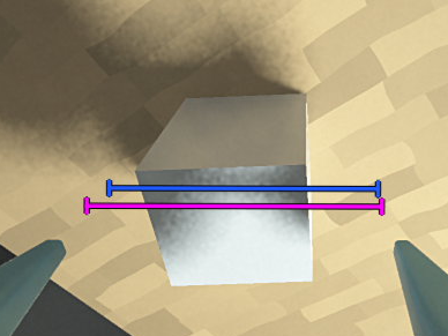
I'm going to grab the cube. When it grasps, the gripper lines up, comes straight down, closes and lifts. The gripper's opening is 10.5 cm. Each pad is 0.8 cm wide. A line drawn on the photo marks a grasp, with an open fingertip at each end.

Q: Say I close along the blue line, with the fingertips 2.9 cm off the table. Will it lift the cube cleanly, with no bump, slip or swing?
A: Yes
